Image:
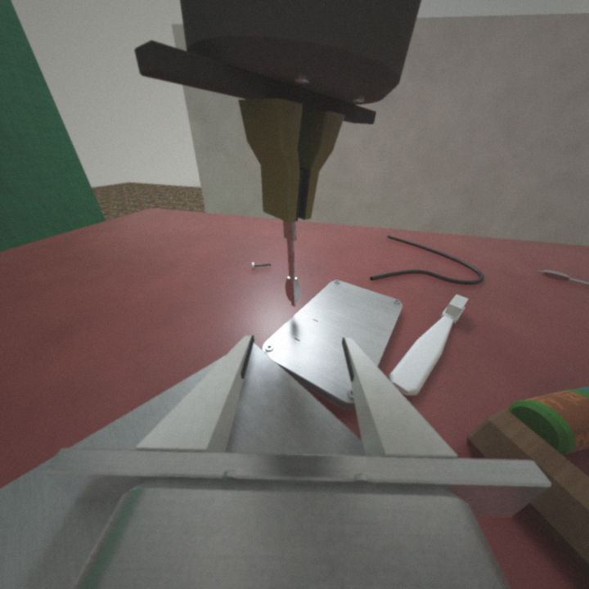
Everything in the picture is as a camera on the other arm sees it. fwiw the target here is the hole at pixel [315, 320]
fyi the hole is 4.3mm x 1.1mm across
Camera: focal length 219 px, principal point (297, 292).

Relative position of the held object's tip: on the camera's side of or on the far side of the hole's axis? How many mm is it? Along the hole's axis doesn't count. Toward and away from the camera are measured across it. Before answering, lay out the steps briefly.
Bottom at (293, 305), hole at (315, 320)
Gap along the axis ≈ 5.2 mm
Pushed straight in, it lands at (293, 311)
Its miss has a component of 7.3 px away from the camera
Scale that way ≈ 0.84 px/mm
Offset = 7.3 / 0.84 = 8.7 mm
So: far side, 8.7 mm

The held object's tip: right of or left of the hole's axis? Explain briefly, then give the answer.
Bottom at (293, 305), hole at (315, 320)
Gap along the axis ≈ 5.2 mm
Pushed straight in, it lands at (293, 311)
Its miss has a component of 22.5 px left
Scale that way ≈ 1.32 px/mm
Offset = 22.5 / 1.32 = 17.0 mm
So: left

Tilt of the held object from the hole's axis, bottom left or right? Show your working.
Bottom at (293, 305)
50 mm back along its center line: (290, 245)
If it were straight, that would be at (295, 242)
The difference has a component of 4.7 px left
At about 1.59 px/mm, that's 4.7 / 1.59 = 3.0 mm
Its back end leans asin(3.0 / 50) = 3° that way, so its bottom points right
So: right

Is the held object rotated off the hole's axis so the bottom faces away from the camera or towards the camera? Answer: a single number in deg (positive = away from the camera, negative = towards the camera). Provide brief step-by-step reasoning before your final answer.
If it were straight, the held object would be seen about 53° from end-on
It's seen about 49° from end-on
Its back end leans 53 - 49 = 4° towards the camera, so its bottom points away from the camera
So: 4

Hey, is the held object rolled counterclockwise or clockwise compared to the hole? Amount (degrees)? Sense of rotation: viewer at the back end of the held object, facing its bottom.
Can't tell exactly from this view: somewhere between 34° clockwise and 32° counterclockwise. A closer look or another angle would help.

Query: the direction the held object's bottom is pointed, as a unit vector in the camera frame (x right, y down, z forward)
[0.03, 0.79, 0.61]

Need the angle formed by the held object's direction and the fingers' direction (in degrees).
8°
